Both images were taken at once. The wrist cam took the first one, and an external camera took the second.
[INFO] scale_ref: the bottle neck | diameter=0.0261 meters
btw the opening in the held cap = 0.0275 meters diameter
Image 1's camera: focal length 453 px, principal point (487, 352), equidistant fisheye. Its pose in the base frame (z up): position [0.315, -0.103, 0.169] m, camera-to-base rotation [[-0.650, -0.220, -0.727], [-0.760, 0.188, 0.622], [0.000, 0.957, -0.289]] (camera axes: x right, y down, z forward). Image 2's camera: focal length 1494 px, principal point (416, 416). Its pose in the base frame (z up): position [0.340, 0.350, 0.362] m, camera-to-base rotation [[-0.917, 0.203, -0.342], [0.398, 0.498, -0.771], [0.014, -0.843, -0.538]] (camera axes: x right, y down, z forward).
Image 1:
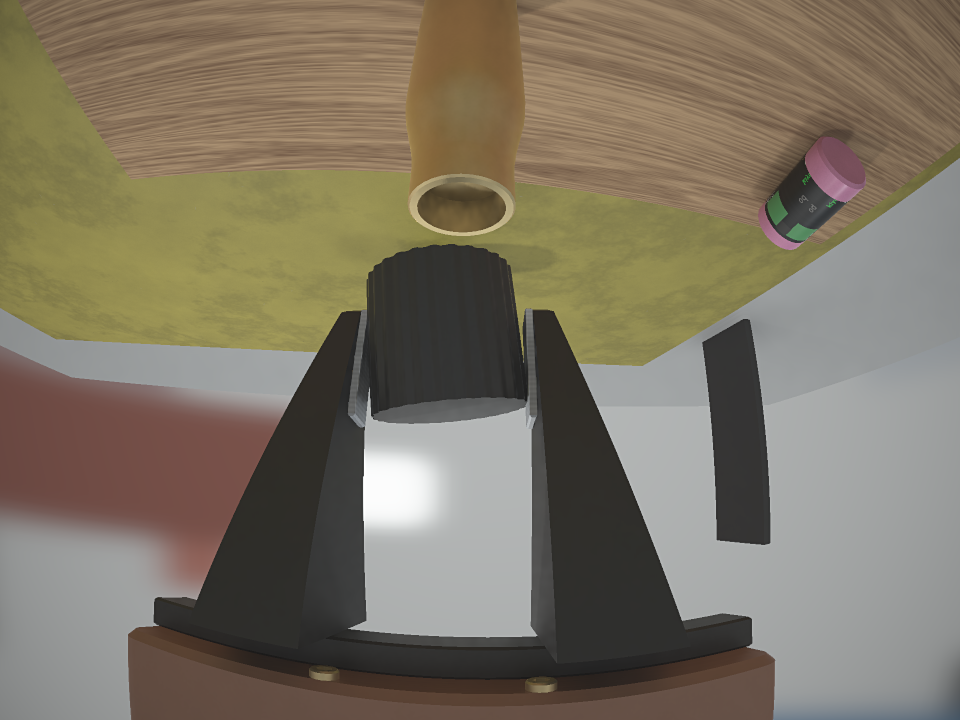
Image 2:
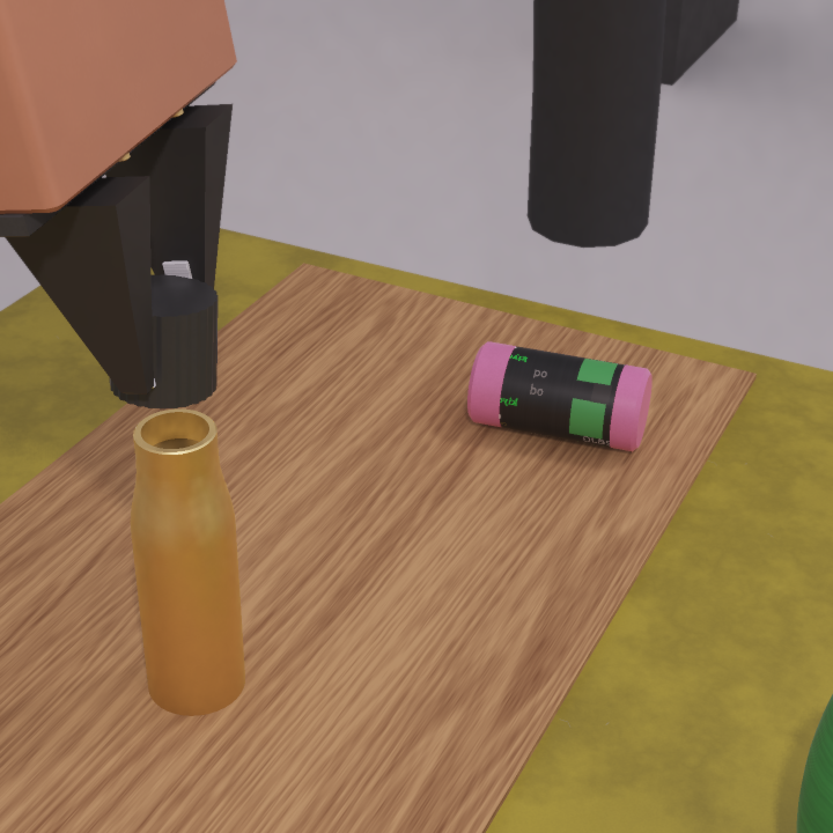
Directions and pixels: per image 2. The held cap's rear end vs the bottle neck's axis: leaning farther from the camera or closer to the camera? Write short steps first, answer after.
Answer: If it were straight, the held cap would be seen about 59° from end-on
It's seen about 64° from end-on
Its rear end leans 64 - 59 = 5° farther from the camera, so its leading end points closer to the camera
Answer: farther
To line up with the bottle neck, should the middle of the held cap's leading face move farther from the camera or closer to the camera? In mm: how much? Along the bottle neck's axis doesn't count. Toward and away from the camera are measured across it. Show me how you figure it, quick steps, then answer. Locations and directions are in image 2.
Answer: Image 2: leading end at (163, 385), bottle neck at (175, 430)
Image 1: leading end at (439, 279), bottle neck at (461, 209)
Let g be the gap along the axis, d the offset away from image 2's camera, and s the offset to the right in image 2
s ≈ -2.3 mm
In image 2 it looks 14.0 mm out along the axis: 0.84 g + 0.54 d = 14.0
In image 1 it looks -4.5 mm across the axis (right is positive): 0.85 d + 0.52 s = -4.5
Solving: g = 19.2 mm, d = -3.9 mm
Answer: farther, 3.9 mm
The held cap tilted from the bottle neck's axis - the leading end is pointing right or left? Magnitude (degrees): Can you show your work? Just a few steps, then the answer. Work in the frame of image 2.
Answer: Leading end at (163, 385)
20 mm back along its center line: (163, 324)
If it were straight, that would be at (158, 327)
The difference has a component of 5.1 px right
At about 3.4 px/mm, that's 5.1 / 3.4 = 1.5 mm
Its rear end leans asin(1.5 / 20) = 4° that way, so its leading end points left
Answer: left, 4°
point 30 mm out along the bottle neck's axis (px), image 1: (458, 325)
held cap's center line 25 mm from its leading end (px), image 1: (448, 390)
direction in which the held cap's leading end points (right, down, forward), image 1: [-0.11, -0.96, 0.26]
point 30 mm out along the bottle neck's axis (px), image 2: (167, 347)
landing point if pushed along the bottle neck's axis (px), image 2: (168, 437)
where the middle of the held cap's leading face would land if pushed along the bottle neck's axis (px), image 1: (442, 209)
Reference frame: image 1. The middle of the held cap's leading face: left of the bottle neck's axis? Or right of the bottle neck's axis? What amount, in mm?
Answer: left, 4.5 mm
